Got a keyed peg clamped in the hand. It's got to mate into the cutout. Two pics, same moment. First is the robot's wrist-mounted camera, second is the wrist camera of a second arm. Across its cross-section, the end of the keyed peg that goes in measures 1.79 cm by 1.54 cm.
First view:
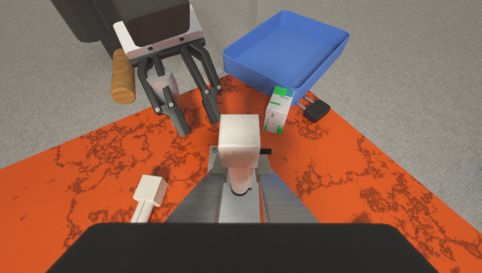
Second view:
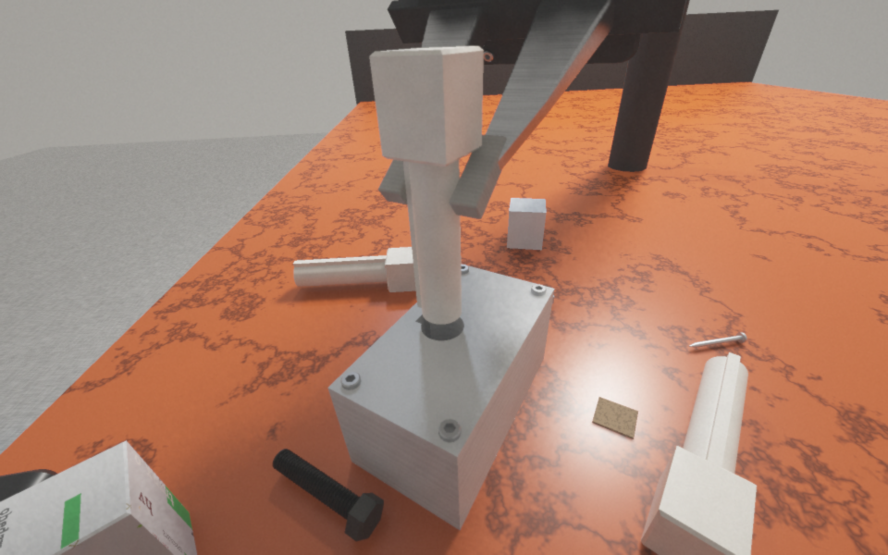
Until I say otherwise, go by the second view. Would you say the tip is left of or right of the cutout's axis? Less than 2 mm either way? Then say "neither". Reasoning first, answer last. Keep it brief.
Tip at (441, 311), cutout at (442, 325)
Gap along the axis ≈ 6.5 mm
Pushed straight in, it lands at (442, 324)
Its miss has a component of 0.3 px right
Scale that way ≈ 2.5 px/mm
Offset = 0.3 / 2.5 = 0.1 mm
So: neither

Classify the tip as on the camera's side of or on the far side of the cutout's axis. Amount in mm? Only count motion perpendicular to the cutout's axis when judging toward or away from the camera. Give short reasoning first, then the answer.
The second view: tip at (441, 311), cutout at (442, 325)
The first view: tip at (239, 185), cutout at (239, 187)
Let g be the gap along the axis, d the offset away from the second view's camera, and s the offset to the right in the second view
s ≈ 0.1 mm
In the second view it looks 5.5 mm out along the axis: 0.76 g + 0.65 d = 5.5
In the first view it looks 1.4 mm out along the axis: 0.33 g - 0.8 d - 0.5 s = 1.4
Solving: g = 6.5 mm, d = 0.9 mm
So: far side, 0.9 mm

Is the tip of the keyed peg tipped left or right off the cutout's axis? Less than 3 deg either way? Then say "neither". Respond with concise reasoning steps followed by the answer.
Tip at (441, 311)
50 mm back along its center line: (435, 187)
If it were straight, that would be at (435, 187)
The difference has a component of 0.3 px right
At about 3.16 px/mm, that's 0.3 / 3.16 = 0.1 mm
Its back end leans asin(0.1 / 50) = 0° that way
So: neither
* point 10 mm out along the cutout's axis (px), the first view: (239, 183)
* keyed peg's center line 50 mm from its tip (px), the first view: (239, 160)
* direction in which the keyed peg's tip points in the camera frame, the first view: [0.00, 0.56, 0.83]
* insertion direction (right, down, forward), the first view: [0.00, 0.56, 0.83]
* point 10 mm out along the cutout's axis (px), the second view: (441, 305)
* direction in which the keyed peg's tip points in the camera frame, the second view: [0.04, 0.84, 0.55]
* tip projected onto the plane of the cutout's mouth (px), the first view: (239, 187)
